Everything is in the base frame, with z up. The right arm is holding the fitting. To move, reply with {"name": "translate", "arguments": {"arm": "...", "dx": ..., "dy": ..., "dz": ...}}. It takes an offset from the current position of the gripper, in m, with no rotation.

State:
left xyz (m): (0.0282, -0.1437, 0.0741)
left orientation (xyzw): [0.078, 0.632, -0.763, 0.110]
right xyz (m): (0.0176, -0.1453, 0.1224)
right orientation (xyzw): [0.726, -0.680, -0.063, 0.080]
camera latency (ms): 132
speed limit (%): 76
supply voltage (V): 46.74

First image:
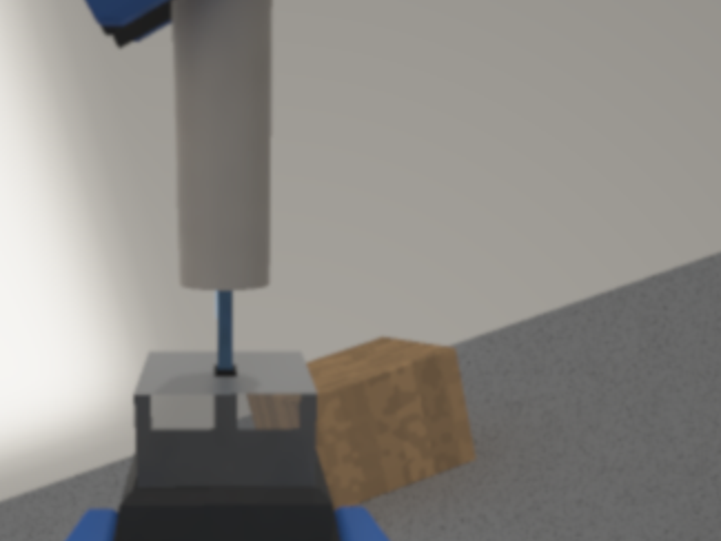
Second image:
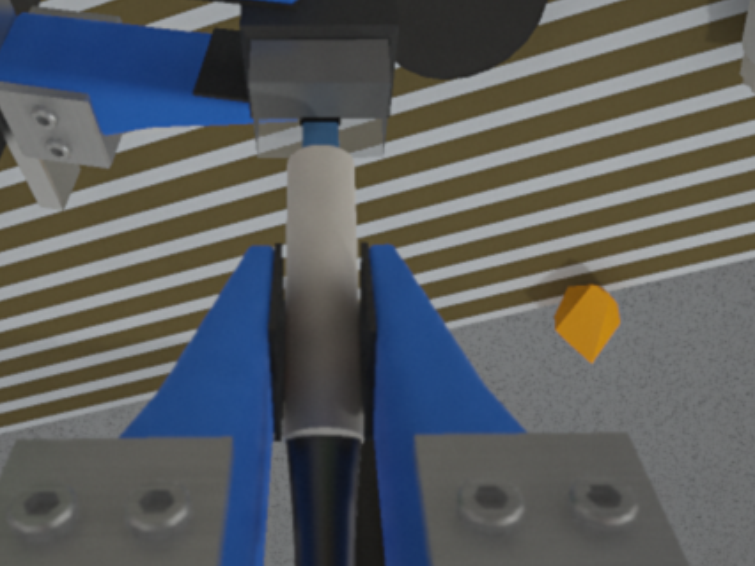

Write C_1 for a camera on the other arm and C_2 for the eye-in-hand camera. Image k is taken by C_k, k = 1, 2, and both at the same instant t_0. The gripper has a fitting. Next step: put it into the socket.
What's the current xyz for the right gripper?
(0.0176, -0.1453, 0.1224)

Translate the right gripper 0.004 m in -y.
{"name": "translate", "arguments": {"arm": "right", "dx": 0.0000, "dy": -0.0040, "dz": 0.0000}}

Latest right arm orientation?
[0.726, -0.680, -0.063, 0.080]
